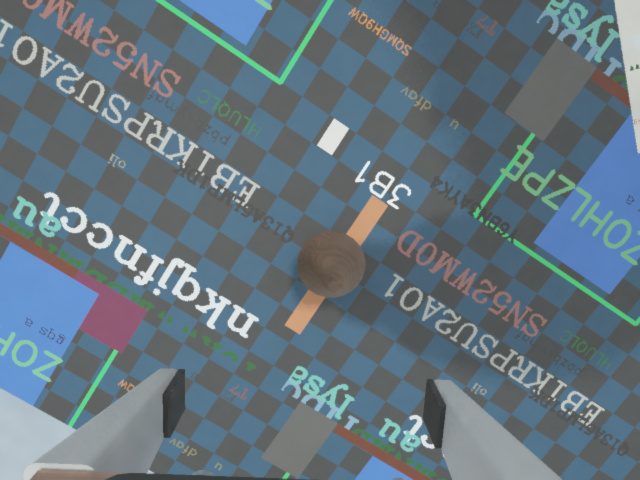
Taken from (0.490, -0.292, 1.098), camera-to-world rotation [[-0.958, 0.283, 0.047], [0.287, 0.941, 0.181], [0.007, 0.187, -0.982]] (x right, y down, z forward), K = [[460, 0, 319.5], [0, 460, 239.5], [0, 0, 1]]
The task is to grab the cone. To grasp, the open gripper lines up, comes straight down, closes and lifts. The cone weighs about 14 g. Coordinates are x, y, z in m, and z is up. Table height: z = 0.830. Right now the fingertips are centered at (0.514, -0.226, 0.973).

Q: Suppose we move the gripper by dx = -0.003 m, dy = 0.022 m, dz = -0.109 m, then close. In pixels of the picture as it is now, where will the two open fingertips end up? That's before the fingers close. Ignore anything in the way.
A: (261, 321) and (393, 326)

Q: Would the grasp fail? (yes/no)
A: yes

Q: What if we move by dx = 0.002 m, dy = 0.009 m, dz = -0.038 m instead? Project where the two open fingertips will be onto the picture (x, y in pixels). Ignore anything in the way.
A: (216, 361) and (402, 369)

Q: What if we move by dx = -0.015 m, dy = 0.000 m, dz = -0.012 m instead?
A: (240, 357) and (461, 366)

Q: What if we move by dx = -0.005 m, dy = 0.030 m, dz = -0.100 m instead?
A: (267, 339) and (402, 345)
